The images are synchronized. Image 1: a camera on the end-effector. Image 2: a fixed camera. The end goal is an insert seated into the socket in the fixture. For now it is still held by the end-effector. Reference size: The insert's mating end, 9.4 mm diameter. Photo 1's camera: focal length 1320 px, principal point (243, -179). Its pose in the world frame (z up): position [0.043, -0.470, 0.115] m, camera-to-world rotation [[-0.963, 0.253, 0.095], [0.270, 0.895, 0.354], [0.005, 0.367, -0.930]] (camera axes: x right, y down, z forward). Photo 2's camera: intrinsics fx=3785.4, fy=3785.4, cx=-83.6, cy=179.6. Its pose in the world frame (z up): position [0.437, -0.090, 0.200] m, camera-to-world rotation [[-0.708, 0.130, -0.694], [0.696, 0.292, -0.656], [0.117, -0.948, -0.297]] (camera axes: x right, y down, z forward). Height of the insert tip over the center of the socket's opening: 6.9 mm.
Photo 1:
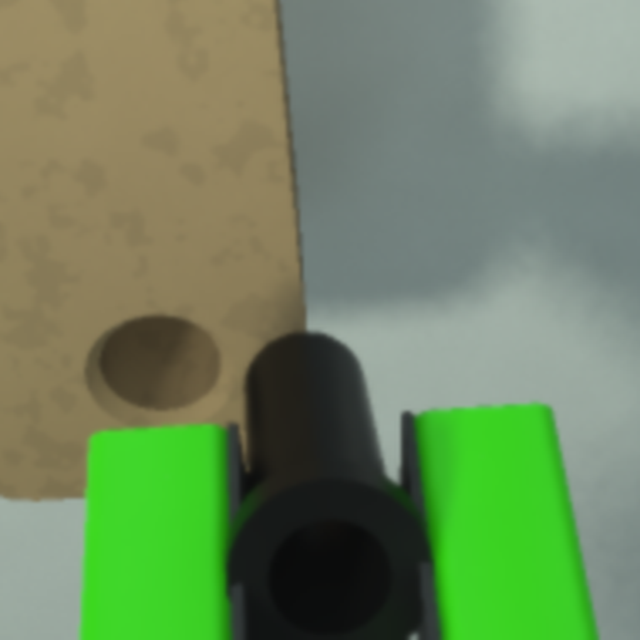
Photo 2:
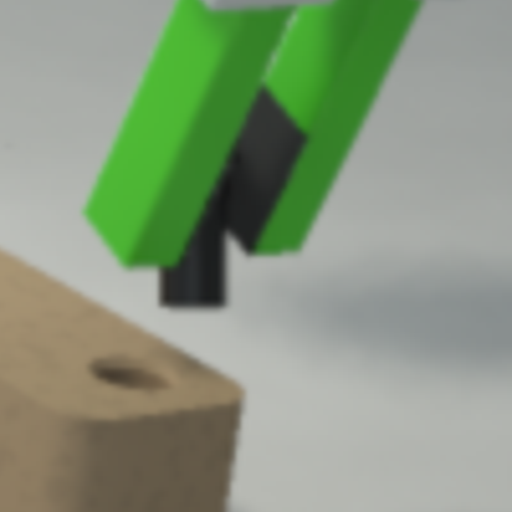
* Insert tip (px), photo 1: (304, 389)
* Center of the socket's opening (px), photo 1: (159, 373)
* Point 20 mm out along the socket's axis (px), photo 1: (144, 595)
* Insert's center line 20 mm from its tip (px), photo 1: (328, 563)
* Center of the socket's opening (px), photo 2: (134, 373)
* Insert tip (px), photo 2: (193, 306)
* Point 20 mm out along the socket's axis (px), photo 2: (154, 231)
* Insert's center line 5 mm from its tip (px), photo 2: (193, 269)
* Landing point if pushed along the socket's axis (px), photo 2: (186, 353)
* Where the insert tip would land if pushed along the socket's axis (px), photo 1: (300, 324)
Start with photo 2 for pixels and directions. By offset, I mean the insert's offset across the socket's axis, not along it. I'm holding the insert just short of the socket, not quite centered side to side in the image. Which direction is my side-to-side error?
Rightward.
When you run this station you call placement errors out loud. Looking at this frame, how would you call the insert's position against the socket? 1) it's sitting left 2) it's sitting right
2
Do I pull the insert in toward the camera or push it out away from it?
Pull it in toward the camera, 10.8 mm.
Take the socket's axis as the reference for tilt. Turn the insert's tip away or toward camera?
away
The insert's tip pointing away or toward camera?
toward
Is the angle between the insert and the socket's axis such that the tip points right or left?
Right
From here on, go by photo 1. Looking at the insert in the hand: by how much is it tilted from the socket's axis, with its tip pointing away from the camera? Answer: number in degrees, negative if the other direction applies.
16
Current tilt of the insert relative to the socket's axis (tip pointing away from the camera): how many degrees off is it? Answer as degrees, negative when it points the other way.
16
